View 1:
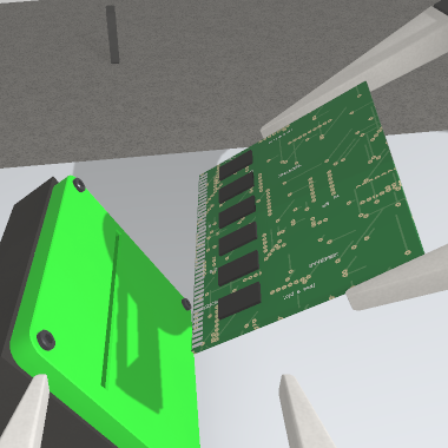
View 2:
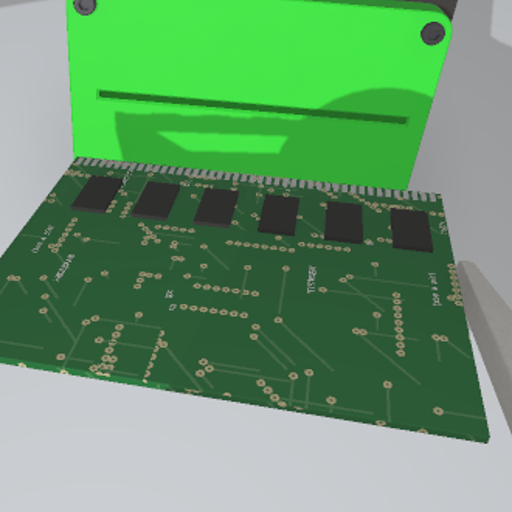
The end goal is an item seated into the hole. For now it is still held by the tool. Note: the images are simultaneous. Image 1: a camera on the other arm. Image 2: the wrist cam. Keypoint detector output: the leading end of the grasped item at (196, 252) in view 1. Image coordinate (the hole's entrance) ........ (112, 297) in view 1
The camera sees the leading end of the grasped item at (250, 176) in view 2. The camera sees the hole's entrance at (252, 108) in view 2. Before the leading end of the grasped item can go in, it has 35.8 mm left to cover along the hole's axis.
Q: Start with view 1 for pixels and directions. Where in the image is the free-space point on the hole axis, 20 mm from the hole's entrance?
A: (156, 270)

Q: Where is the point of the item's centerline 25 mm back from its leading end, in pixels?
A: (260, 220)

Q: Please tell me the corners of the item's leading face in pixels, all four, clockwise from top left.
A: (198, 178), (201, 181), (194, 348), (191, 345)

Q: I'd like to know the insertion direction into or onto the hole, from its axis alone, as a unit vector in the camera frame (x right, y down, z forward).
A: [-0.80, 0.46, 0.38]

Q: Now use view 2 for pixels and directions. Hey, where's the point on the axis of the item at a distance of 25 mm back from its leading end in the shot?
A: (234, 235)

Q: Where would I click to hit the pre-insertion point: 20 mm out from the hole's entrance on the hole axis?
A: (252, 140)

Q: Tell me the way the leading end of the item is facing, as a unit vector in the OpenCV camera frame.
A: [0.20, -0.54, 0.82]

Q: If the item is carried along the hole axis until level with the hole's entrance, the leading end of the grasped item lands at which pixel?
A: (250, 113)

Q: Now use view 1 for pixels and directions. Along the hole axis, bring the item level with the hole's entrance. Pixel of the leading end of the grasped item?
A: (115, 300)

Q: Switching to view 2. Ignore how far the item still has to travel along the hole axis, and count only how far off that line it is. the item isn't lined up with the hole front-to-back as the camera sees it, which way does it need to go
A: forward, toward the camera

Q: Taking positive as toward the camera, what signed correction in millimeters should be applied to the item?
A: +1.6 mm

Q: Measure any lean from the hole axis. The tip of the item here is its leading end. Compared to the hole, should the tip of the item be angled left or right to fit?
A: Left.

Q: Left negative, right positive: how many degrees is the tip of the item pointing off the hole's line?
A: 8°

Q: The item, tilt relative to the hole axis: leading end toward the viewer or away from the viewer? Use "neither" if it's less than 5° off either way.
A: neither

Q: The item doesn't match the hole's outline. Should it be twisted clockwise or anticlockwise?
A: clockwise
